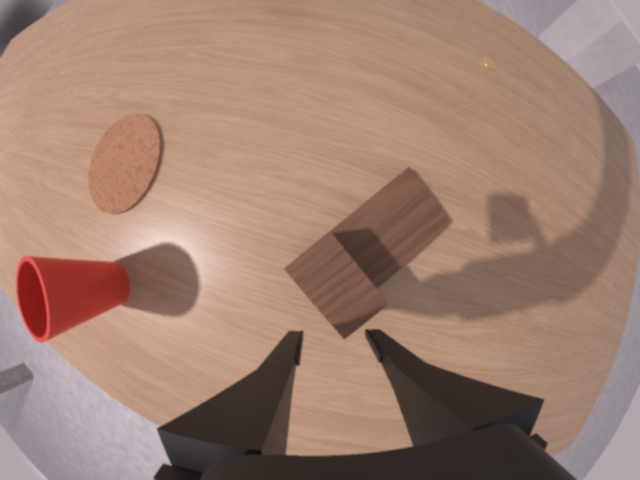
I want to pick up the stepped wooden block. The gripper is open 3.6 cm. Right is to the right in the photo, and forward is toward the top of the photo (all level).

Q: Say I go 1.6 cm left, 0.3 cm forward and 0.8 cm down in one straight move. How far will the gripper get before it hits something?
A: About 0.6 cm
